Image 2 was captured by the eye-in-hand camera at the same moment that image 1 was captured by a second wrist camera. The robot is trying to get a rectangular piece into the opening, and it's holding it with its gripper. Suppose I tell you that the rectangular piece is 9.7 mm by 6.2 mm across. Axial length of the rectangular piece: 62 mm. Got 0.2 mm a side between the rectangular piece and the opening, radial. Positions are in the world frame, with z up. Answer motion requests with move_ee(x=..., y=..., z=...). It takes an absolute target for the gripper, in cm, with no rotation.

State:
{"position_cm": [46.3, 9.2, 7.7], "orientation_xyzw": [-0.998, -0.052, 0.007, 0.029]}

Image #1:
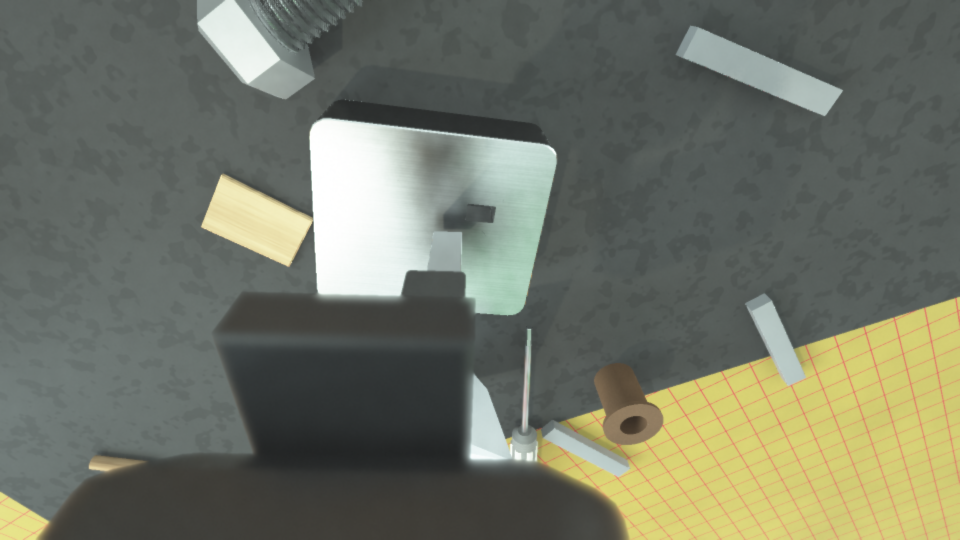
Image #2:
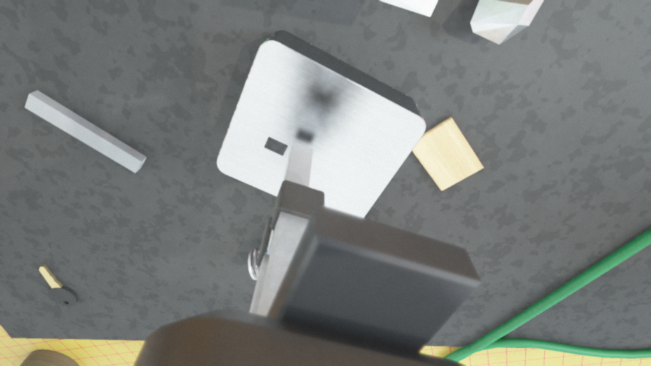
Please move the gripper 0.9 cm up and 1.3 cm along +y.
move_ee(x=46.3, y=10.5, z=8.6)
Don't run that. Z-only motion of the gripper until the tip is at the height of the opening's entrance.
move_ee(x=46.3, y=9.2, z=6.9)
